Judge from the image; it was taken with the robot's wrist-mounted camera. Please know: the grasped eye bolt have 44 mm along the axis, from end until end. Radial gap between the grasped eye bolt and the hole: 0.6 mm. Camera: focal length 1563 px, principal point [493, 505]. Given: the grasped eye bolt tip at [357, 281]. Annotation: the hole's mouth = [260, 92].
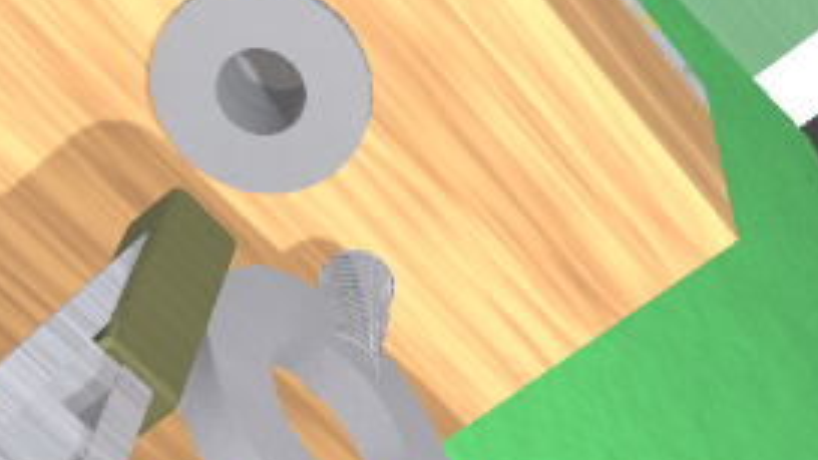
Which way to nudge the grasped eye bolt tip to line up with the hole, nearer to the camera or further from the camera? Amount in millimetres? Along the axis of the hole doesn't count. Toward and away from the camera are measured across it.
nearer, 13.4 mm
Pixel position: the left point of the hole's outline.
[216, 78]
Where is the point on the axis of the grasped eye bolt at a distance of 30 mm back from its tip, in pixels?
[320, 443]
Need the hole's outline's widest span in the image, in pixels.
93 px
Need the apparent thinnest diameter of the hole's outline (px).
83 px
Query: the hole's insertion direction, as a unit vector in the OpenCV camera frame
[0.02, -0.60, 0.80]
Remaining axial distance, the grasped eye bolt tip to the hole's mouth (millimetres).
7.7 mm
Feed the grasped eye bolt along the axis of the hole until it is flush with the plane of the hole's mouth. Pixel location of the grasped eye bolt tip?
[364, 246]
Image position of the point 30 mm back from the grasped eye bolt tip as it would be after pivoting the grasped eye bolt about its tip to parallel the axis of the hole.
[325, 444]
